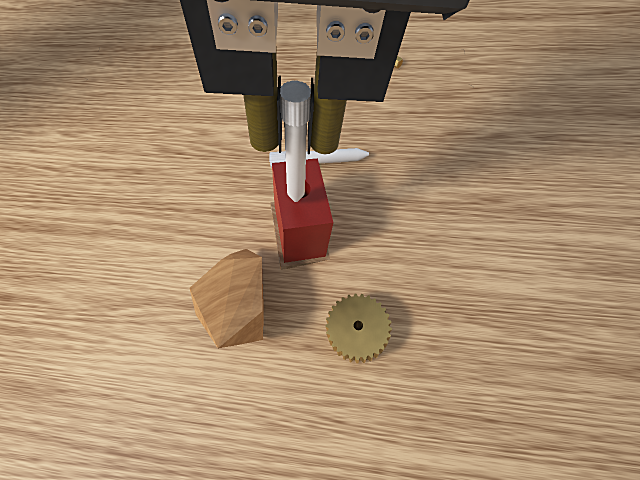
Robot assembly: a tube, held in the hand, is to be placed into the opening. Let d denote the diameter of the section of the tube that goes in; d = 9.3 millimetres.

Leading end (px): (296, 200)
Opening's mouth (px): (299, 188)
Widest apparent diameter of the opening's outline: 23 px
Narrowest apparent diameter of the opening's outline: 19 px
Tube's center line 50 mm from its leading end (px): (295, 134)
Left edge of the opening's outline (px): (287, 188)
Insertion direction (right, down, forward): [-0.08, 0.45, 0.89]
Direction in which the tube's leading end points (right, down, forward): [-0.06, 0.45, 0.89]
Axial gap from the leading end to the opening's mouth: 3 mm
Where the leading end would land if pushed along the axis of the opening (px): (295, 202)
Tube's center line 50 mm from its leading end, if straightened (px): (298, 134)
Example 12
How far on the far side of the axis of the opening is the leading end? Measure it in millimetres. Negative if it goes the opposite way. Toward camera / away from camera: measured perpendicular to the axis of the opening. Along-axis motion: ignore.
-10
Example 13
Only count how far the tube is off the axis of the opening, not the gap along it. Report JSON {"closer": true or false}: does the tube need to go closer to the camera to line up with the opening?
{"closer": false}
